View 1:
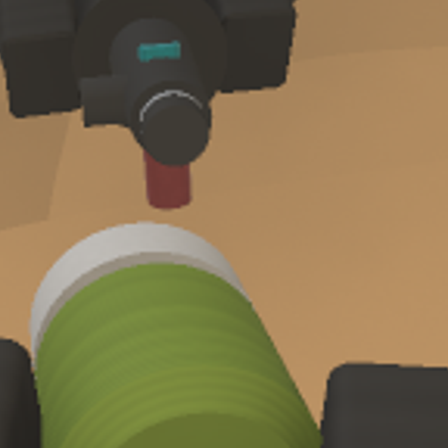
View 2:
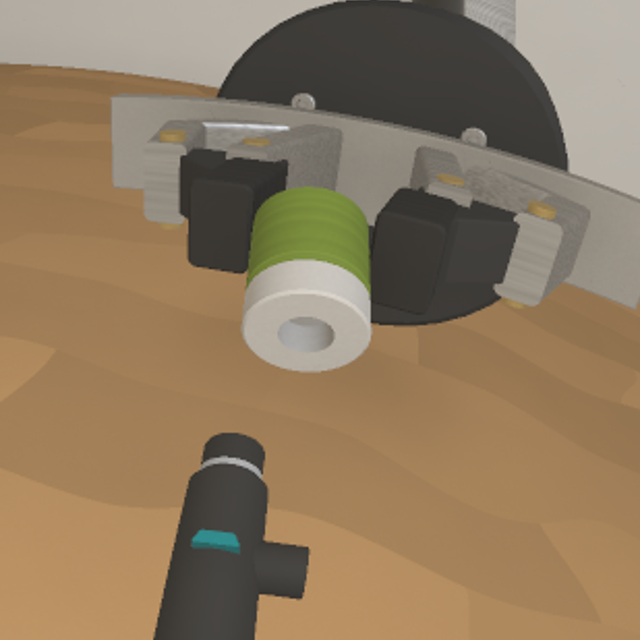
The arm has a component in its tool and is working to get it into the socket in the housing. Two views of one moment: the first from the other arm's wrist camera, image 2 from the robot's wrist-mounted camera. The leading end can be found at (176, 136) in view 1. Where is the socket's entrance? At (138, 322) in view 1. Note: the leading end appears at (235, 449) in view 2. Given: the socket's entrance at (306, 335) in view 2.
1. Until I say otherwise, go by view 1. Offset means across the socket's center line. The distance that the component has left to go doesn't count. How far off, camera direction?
5 mm too close to the camera.
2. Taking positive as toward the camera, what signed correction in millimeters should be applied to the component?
-5 mm
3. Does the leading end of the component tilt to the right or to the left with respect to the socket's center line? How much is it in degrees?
Left, 4°
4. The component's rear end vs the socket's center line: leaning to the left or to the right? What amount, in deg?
Right, 4°
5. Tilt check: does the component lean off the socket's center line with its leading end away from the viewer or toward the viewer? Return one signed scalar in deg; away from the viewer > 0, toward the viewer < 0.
+1
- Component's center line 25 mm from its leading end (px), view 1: (153, 65)
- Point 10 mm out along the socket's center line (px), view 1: (122, 270)
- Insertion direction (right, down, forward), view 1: [0.23, 0.45, -0.86]
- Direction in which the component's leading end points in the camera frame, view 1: [0.18, 0.49, -0.85]
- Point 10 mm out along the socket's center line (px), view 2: (303, 394)
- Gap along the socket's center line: 23 mm
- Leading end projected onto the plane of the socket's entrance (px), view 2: (250, 293)
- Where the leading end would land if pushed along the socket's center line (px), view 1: (228, 225)
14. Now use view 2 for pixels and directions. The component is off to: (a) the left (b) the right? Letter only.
a
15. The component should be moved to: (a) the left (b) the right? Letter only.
b
